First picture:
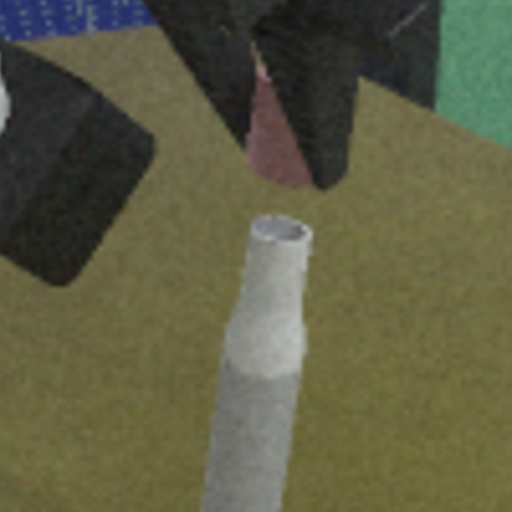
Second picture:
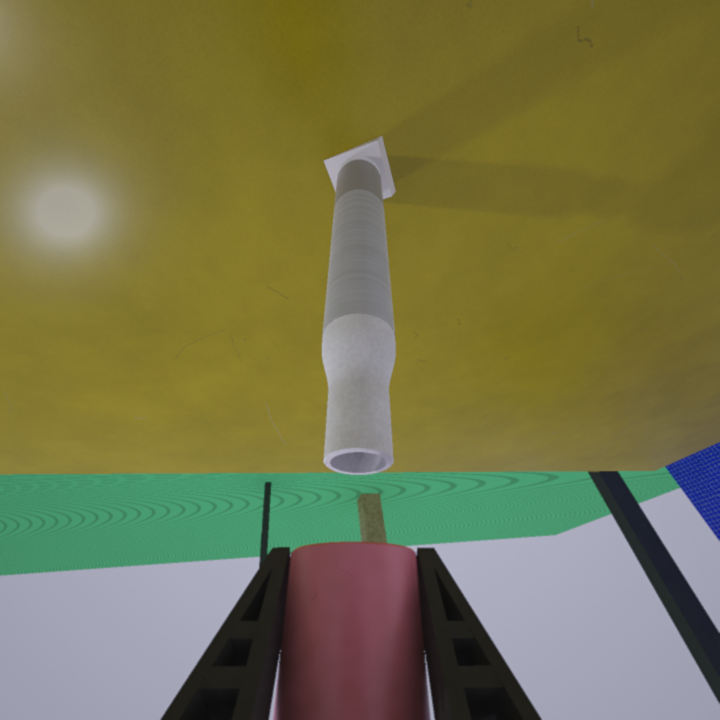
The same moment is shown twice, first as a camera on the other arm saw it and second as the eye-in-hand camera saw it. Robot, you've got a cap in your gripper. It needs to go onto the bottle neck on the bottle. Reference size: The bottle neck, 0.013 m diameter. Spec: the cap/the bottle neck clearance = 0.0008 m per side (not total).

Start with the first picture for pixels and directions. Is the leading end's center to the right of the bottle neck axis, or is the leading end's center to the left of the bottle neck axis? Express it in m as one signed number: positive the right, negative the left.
0.001
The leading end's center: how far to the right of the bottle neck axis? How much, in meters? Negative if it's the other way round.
0.001
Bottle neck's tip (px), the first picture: (280, 229)
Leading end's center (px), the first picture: (292, 167)
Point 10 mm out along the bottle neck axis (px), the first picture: (287, 186)
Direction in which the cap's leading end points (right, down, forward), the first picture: [-0.12, 0.91, 0.40]
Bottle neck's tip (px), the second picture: (358, 463)
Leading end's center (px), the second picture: (353, 552)
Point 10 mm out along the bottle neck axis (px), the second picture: (358, 521)
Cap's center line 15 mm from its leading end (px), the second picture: (352, 682)
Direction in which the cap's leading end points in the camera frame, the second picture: [0.00, -0.79, 0.61]
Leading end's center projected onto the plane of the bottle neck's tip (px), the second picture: (354, 463)
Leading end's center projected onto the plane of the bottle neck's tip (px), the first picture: (283, 231)
